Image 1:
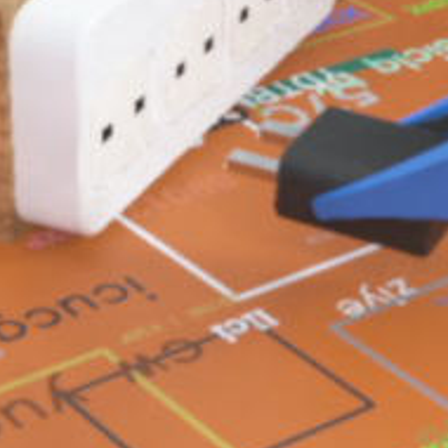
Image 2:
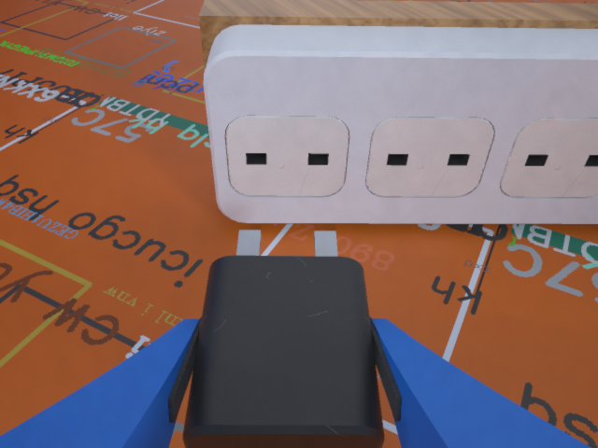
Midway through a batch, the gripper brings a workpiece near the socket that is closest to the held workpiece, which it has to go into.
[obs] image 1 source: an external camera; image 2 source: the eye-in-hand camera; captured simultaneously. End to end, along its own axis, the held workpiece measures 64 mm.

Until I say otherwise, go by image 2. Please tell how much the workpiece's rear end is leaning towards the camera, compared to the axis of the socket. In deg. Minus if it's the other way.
-3.1
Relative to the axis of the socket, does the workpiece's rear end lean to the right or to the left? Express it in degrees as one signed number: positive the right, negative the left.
-0.7
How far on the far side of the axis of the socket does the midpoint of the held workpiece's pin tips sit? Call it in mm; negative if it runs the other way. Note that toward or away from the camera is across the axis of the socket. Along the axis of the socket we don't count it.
0
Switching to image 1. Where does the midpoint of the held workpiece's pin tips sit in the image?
[245, 143]
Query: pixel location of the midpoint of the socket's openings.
[123, 118]
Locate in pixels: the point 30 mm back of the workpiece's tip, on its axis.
[340, 169]
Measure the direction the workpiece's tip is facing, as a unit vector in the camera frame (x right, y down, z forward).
[-0.89, -0.28, 0.35]
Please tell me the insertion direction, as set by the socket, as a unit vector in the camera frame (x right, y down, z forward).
[-0.90, -0.23, 0.37]
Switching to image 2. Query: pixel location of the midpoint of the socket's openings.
[287, 159]
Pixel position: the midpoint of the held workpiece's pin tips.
[287, 234]
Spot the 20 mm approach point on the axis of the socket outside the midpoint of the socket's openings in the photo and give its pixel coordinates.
[287, 193]
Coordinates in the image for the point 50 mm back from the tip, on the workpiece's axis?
[284, 391]
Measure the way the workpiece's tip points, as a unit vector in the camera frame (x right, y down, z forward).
[0.00, -0.70, 0.72]
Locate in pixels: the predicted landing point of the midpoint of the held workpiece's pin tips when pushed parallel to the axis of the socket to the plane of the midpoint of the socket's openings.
[287, 158]
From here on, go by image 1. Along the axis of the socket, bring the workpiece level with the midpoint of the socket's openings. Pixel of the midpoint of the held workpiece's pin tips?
[123, 117]
